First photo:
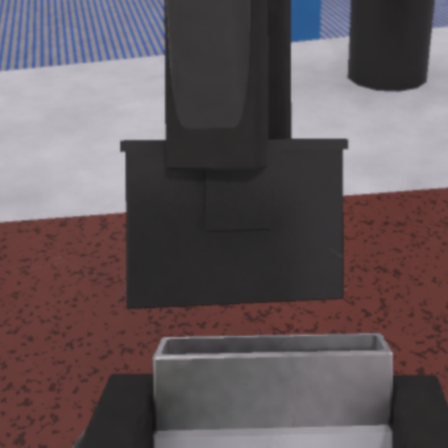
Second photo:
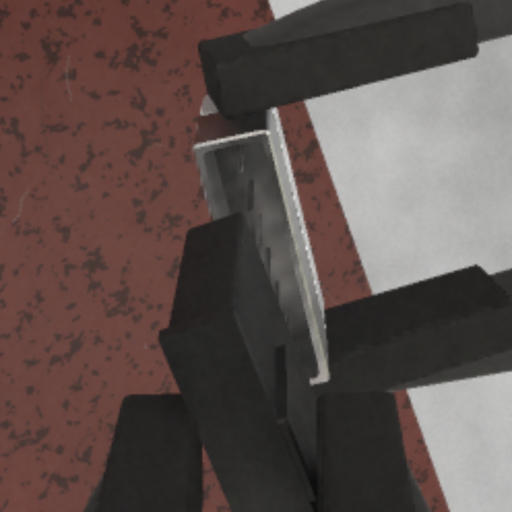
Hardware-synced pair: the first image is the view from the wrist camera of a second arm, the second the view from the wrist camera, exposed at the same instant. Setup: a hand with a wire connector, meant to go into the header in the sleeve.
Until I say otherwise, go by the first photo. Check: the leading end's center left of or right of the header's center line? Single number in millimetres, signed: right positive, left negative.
-7
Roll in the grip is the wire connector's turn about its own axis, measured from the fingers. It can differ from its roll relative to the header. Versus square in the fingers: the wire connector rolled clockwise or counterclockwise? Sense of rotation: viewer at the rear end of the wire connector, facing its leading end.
Counterclockwise
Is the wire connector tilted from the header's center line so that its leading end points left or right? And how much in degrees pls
0°
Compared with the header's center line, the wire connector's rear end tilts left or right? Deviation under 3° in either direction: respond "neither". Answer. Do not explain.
neither
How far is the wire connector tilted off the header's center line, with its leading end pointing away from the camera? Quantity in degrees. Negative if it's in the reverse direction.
0
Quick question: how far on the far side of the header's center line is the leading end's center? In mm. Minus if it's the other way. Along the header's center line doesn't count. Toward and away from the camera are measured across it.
2
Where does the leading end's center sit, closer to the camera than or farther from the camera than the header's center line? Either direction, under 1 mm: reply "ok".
Farther
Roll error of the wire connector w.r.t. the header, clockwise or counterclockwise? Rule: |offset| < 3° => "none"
Counterclockwise
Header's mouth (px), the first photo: [273, 344]
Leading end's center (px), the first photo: [236, 298]
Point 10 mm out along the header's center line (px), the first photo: [272, 289]
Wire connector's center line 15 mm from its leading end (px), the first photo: [235, 217]
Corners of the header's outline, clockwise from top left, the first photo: [167, 338], [376, 334], [385, 350], [160, 354]
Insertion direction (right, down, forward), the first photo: [0.01, 1.00, 0.01]
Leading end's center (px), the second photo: [261, 338]
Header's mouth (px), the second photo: [263, 268]
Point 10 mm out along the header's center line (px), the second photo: [261, 302]
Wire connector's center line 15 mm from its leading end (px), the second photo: [259, 401]
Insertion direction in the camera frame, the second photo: [-0.02, -0.25, 0.97]
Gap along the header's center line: 8 mm
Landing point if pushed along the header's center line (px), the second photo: [262, 309]
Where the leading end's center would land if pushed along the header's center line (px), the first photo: [236, 342]
